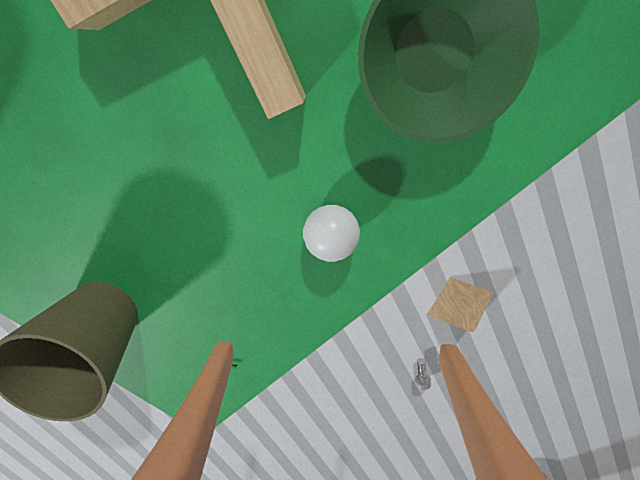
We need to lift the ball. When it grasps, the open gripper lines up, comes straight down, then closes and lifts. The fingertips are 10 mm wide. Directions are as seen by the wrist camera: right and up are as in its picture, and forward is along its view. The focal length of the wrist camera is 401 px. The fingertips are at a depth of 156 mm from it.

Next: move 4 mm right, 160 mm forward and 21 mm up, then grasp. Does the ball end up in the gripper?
No
